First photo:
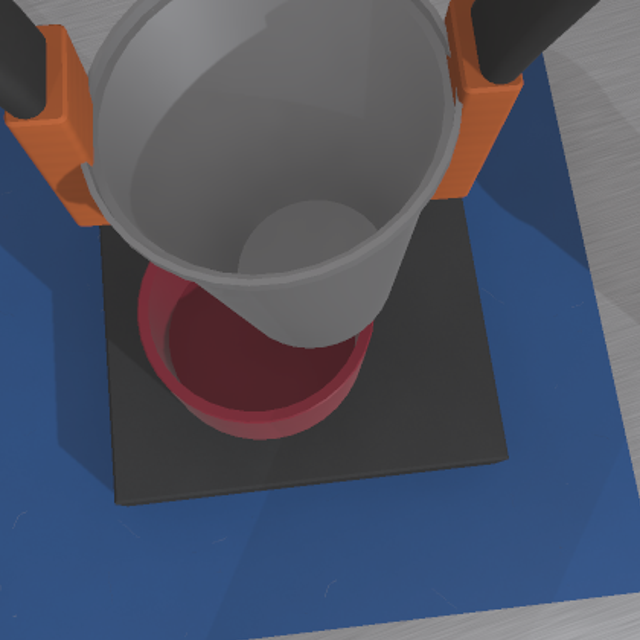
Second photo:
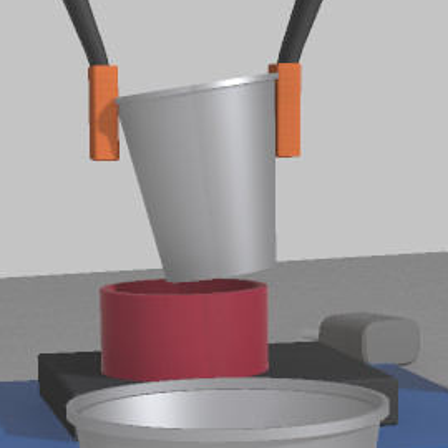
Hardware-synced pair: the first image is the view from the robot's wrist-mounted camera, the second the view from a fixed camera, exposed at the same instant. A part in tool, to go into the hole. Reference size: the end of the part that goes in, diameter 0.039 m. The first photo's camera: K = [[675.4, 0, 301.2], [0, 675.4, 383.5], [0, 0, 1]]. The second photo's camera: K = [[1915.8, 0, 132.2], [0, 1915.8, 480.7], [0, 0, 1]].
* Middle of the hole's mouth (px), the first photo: (255, 305)
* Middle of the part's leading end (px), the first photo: (312, 271)
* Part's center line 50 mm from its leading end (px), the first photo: (279, 158)
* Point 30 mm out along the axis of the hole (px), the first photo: (245, 258)
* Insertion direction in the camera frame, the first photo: [0.00, 0.21, 0.98]
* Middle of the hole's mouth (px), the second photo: (183, 286)
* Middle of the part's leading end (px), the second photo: (221, 272)
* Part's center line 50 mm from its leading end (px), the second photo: (200, 130)
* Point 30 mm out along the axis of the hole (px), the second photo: (181, 199)
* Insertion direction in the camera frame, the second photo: [0.02, 0.98, 0.20]
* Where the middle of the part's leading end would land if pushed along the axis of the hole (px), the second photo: (221, 283)
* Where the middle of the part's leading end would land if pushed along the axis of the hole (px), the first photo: (312, 276)
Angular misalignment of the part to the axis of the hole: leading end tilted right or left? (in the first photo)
Right
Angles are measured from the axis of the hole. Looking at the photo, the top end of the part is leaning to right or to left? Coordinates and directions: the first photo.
left
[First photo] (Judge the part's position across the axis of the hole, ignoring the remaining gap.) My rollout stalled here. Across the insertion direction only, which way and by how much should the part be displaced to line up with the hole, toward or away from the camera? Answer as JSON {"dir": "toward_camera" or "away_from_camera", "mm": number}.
{"dir": "toward_camera", "mm": 6.5}
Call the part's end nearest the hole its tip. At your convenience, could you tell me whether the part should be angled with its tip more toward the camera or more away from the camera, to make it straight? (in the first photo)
Away
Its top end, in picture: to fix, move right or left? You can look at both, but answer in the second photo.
right
